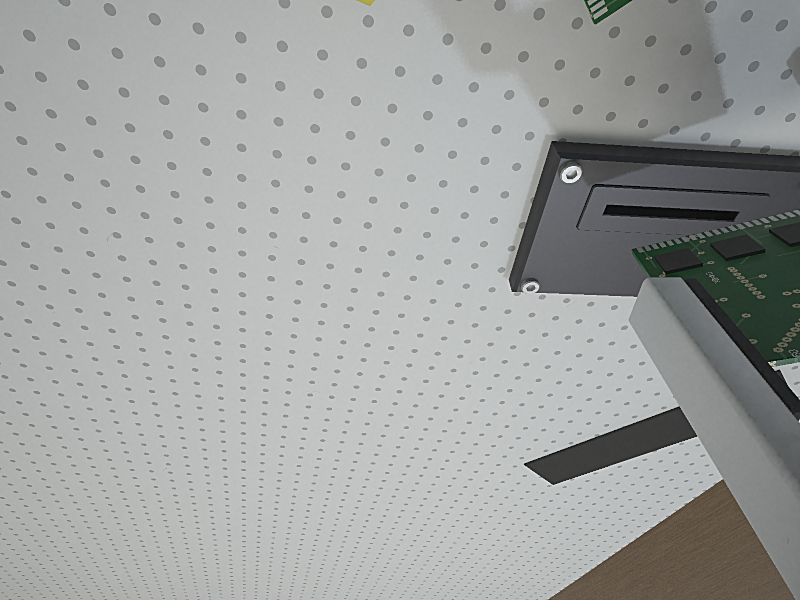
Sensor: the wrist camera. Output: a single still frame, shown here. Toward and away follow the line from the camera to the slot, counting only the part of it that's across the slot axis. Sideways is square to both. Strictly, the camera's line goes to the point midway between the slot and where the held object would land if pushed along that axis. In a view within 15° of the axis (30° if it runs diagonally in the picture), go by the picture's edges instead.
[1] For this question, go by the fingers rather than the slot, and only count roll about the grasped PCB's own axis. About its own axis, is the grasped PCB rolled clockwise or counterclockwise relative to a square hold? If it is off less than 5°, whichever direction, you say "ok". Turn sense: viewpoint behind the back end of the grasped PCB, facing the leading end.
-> Counterclockwise
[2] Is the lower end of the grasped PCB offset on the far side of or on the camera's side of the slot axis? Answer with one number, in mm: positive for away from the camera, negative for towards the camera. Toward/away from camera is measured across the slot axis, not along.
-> -9.5
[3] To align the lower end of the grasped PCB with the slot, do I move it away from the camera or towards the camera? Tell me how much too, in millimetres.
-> 9.5 mm away
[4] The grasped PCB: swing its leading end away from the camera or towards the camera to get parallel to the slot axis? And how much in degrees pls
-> 19° towards
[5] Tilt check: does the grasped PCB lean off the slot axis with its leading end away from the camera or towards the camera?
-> Away
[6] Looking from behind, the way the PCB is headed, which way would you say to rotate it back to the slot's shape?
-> Clockwise.
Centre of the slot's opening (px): (671, 213)
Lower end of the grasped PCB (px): (713, 231)
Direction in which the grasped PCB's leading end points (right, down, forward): [0.15, -0.46, 0.87]
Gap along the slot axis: 24.7 mm
